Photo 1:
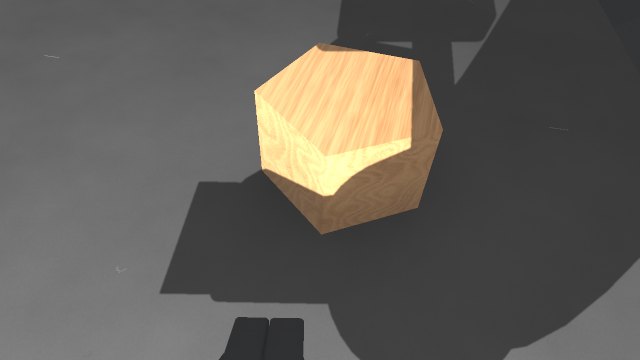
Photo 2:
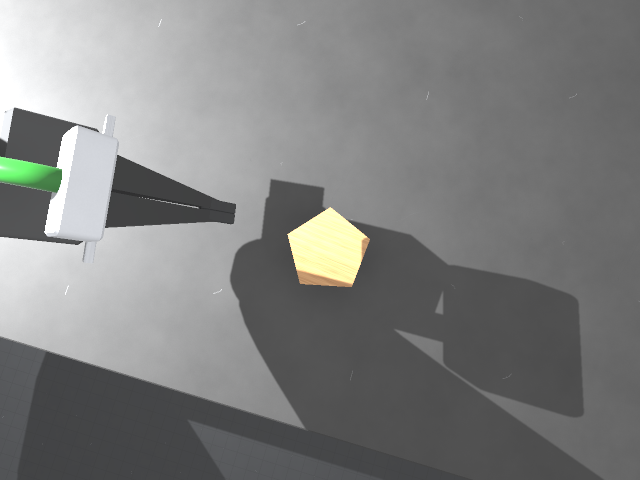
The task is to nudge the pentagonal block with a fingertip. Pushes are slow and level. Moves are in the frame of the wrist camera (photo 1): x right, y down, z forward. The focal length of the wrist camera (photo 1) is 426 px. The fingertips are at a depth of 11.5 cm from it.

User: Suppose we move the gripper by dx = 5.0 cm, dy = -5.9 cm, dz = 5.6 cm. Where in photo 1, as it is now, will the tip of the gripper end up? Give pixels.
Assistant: (410, 134)

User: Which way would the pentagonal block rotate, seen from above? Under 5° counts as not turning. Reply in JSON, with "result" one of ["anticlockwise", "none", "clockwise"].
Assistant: {"result": "anticlockwise"}
